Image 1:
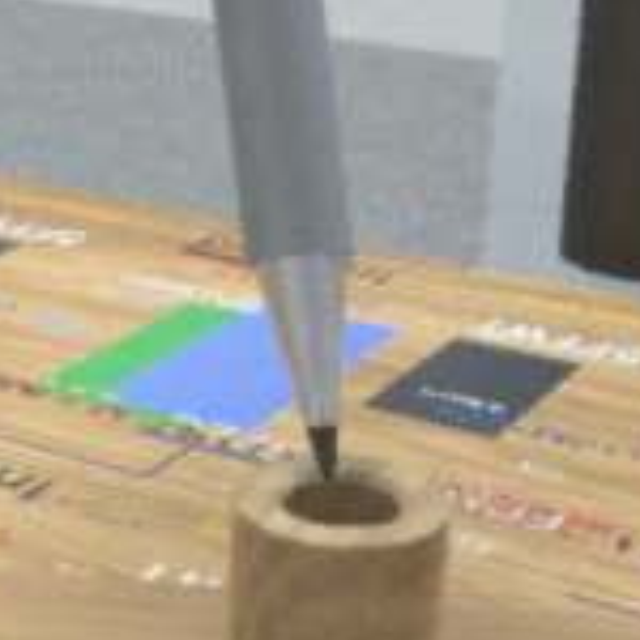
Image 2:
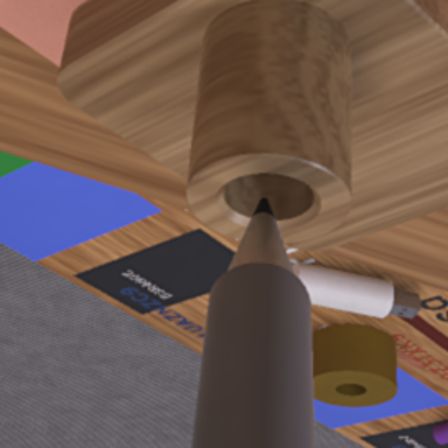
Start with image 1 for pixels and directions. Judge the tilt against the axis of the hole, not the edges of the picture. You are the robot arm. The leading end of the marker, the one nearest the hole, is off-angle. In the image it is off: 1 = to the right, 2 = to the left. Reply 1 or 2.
1
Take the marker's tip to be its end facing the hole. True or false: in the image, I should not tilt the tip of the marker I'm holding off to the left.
False
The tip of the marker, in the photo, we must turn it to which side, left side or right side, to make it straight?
left
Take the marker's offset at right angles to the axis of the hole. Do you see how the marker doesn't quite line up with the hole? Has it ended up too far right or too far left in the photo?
It's ended up too far left.
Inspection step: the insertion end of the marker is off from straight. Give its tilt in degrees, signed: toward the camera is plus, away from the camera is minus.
25°
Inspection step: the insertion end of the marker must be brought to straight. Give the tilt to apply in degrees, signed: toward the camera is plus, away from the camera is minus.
-25°
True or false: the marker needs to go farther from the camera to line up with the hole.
False
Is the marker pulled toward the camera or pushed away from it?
pushed
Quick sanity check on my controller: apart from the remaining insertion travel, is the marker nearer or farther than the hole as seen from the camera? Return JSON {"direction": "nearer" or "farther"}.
{"direction": "farther"}
